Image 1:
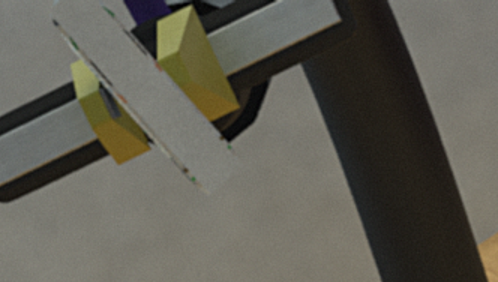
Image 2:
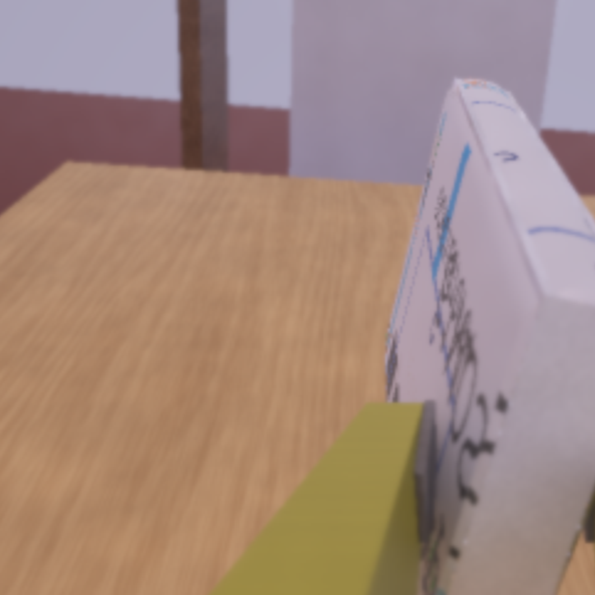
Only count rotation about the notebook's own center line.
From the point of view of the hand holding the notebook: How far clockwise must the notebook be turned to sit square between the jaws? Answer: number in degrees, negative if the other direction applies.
-16.4
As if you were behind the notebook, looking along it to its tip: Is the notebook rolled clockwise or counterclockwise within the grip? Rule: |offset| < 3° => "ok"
Clockwise
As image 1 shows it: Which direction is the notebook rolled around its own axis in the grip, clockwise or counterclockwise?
Counterclockwise
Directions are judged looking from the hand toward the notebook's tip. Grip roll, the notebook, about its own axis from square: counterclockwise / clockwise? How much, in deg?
Clockwise, 16.4°
